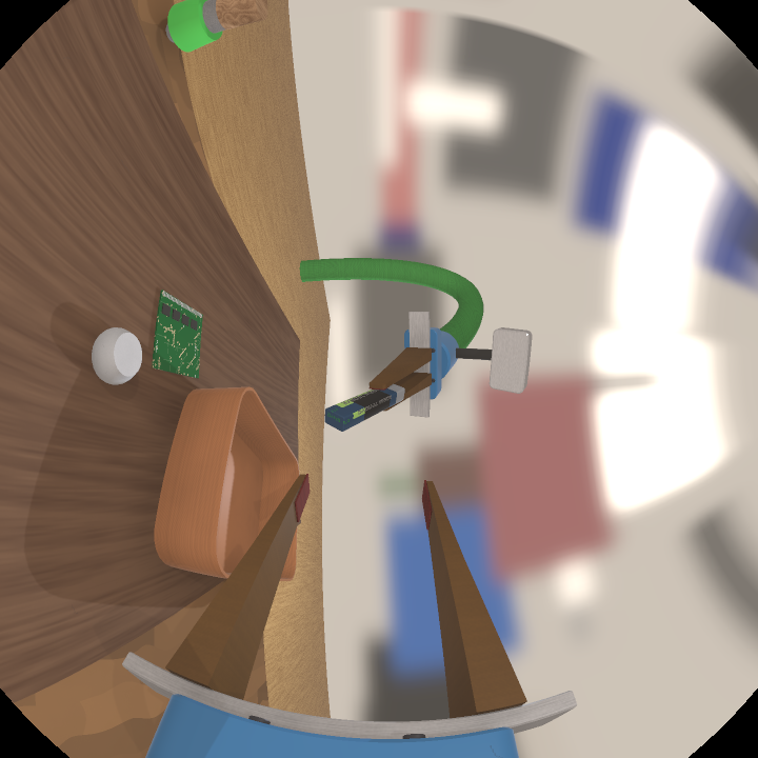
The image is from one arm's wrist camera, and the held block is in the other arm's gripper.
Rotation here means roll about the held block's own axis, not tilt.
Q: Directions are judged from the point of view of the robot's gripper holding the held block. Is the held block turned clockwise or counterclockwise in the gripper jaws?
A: Counterclockwise
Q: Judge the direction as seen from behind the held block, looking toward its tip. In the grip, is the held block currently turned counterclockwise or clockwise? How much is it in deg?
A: 12° counterclockwise
